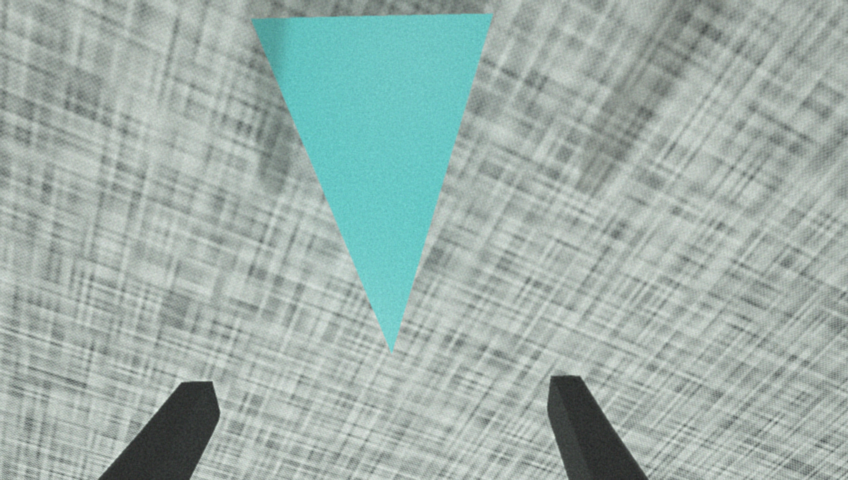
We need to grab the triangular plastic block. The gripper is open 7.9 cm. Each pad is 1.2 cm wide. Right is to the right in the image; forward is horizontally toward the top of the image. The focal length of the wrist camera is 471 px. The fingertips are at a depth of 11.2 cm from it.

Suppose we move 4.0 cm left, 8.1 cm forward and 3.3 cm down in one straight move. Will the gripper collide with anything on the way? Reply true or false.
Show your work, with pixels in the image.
Path of the gripper's tip: (382, 394) to (204, 17)
Height above the table: 4.1 cm to 0.8 cm
After 5.6 cm, a finger hits the triangular plastic block at (450, 154).
Answer: true
